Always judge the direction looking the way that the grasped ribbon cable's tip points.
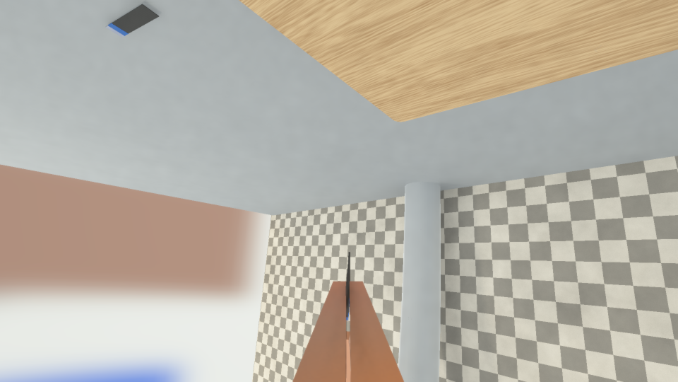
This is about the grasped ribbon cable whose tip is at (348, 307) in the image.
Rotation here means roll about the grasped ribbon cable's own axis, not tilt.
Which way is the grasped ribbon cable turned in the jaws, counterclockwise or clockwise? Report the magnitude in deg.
clockwise, 5 degrees

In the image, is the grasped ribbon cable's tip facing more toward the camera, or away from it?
away
